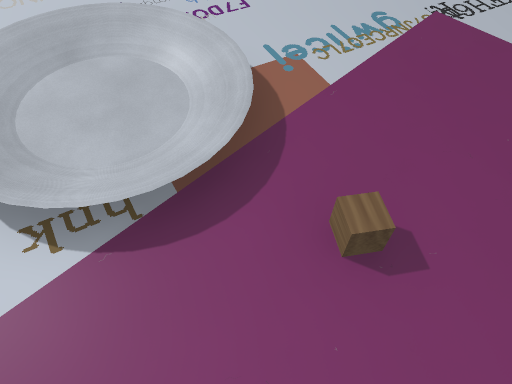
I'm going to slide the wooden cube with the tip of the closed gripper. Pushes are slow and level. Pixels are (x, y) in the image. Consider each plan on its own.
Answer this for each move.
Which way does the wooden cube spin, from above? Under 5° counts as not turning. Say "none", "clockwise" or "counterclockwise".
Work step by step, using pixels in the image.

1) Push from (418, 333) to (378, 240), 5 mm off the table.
Center of mass: (360, 224)
Looking along the push, its line passes 8 mm right of the center of mass.
Pushing on the right turns it counterclockwise.
Answer: counterclockwise

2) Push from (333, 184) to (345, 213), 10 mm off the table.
Center of mass: (360, 224)
Looking along the push, its line passes 5 mm right of the center of mass.
Pushing on the right turns it counterclockwise.
Answer: counterclockwise

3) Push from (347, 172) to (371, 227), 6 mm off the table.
Center of mass: (360, 224)
Looking along the push, its line passes 7 mm left of the center of mass.
Pushing on the left turns it clockwise.
Answer: clockwise
